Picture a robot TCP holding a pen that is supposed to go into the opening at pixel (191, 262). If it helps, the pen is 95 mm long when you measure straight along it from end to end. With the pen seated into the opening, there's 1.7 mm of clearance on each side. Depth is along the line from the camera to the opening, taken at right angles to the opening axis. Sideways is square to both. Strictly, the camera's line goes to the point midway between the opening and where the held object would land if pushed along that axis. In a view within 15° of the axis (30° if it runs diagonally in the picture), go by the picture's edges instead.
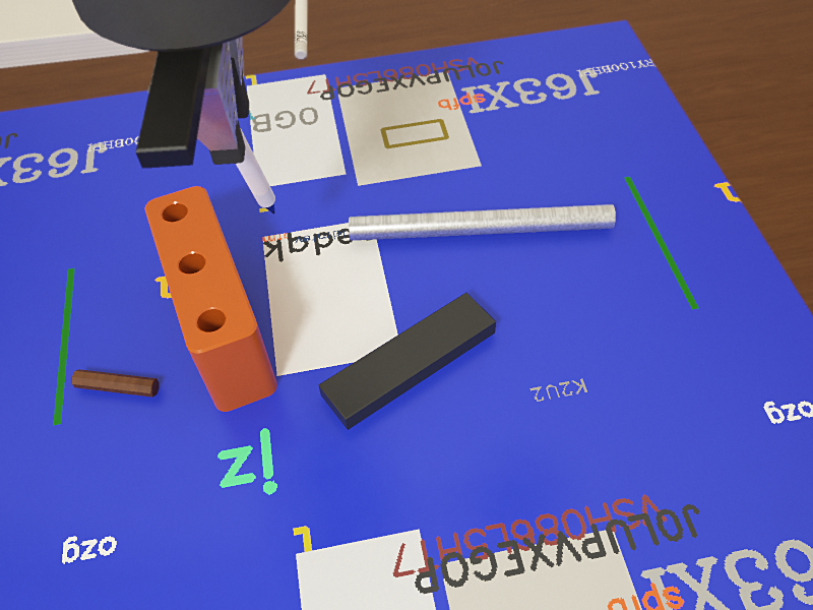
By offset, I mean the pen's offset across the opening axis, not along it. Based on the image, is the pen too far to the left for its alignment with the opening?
No

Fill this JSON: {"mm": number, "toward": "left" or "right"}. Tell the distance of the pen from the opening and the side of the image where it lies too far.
{"mm": 38, "toward": "right"}

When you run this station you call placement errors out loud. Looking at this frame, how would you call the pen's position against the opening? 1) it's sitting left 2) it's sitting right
2

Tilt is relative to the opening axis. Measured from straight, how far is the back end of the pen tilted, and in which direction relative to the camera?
16°, toward the camera

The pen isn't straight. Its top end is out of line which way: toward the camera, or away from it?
toward

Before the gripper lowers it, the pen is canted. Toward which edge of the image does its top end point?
Left

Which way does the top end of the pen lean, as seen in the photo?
Left

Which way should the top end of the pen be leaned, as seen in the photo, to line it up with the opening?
Right

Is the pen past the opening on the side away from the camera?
Yes

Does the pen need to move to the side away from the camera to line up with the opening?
No
